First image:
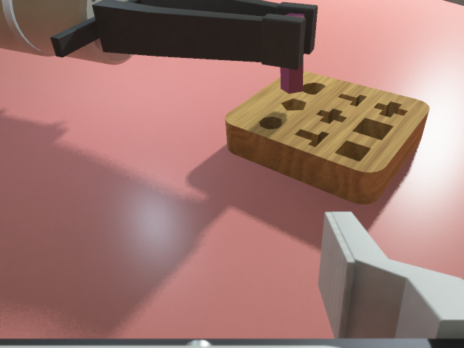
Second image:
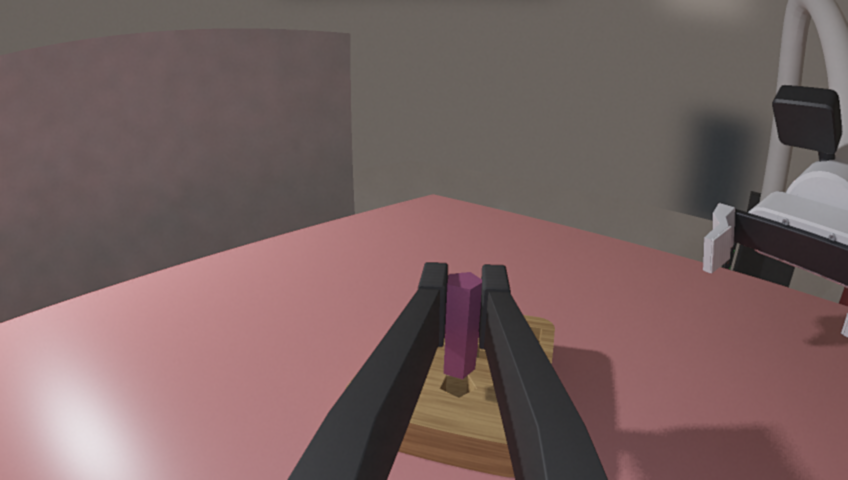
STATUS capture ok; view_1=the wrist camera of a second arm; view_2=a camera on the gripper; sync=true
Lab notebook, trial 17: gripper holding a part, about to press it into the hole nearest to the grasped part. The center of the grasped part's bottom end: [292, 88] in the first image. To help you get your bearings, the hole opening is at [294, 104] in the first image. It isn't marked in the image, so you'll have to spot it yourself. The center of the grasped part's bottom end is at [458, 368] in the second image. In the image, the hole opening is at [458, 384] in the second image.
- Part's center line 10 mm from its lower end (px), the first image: [292, 73]
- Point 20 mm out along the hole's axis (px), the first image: [295, 74]
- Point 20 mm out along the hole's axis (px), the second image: [460, 349]
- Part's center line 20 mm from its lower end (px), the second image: [460, 330]
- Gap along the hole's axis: 11 mm
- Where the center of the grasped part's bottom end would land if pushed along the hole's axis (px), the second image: [456, 386]
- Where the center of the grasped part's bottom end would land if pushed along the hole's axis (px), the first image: [292, 103]

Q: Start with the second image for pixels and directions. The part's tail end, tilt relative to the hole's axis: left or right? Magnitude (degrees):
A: Right, 1 deg

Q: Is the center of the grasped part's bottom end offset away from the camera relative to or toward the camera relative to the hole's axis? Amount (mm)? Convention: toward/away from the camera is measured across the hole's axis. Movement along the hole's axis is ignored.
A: Toward, 1 mm

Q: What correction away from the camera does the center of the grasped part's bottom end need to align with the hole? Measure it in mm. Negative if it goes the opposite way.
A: 1

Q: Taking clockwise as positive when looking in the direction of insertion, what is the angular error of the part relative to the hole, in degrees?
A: -13°

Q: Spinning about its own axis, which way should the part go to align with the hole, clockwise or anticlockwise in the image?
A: It should go clockwise.

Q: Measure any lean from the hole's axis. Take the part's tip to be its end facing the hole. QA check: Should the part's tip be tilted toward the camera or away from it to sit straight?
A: The tip should be tilted 2° toward the camera.

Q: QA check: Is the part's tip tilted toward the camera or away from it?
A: The tip is tilted 2° away from the camera.

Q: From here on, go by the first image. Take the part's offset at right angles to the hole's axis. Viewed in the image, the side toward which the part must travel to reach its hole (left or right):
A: Right
